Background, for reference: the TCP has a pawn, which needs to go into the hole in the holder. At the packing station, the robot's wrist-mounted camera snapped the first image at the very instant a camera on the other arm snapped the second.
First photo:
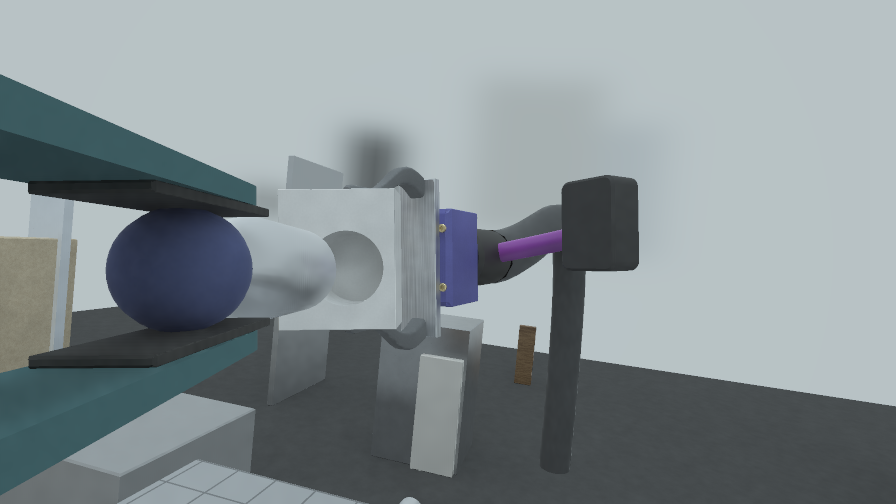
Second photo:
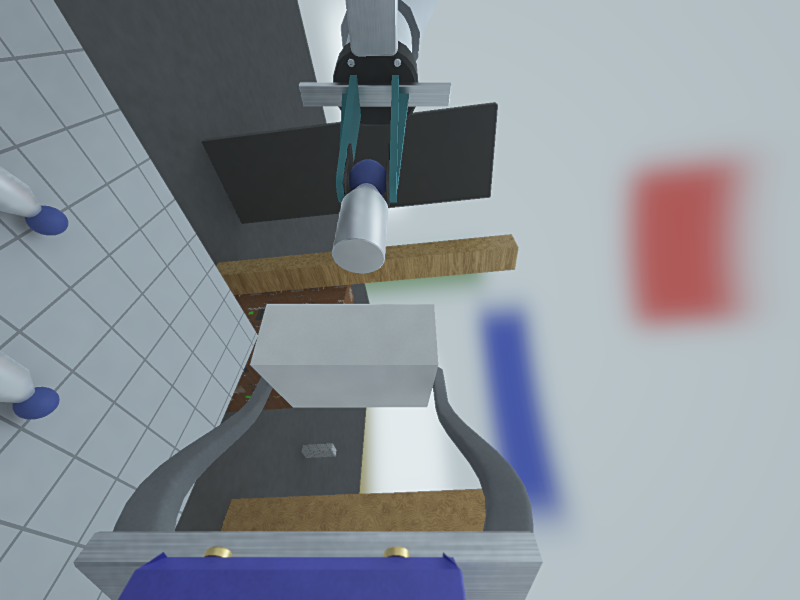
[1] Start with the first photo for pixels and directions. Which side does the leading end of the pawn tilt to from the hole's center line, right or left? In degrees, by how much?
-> 0°
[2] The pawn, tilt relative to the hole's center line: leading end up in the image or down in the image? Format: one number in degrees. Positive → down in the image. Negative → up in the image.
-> 2
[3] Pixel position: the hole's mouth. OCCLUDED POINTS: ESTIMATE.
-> (345, 268)
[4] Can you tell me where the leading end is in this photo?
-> (295, 269)
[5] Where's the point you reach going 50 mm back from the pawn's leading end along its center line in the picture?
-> (215, 269)
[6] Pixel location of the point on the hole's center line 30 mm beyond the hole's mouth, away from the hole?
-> (325, 270)
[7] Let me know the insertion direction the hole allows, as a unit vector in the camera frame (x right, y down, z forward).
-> [0.01, 0.01, 1.00]
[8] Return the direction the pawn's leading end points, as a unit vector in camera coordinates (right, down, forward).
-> [0.01, 0.04, 1.00]
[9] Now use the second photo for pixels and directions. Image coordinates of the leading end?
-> (358, 257)
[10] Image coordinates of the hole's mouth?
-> (347, 331)
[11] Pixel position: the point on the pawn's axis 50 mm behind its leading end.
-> (367, 192)
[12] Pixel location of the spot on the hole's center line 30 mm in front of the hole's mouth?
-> (353, 273)
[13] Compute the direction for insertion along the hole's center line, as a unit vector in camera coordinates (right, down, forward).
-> [0.00, 0.83, -0.55]
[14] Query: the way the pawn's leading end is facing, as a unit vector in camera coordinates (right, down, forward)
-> [-0.03, 0.83, -0.55]
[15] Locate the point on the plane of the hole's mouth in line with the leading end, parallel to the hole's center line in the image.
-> (350, 337)
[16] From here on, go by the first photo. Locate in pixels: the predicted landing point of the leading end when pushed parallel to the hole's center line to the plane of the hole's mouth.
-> (332, 266)
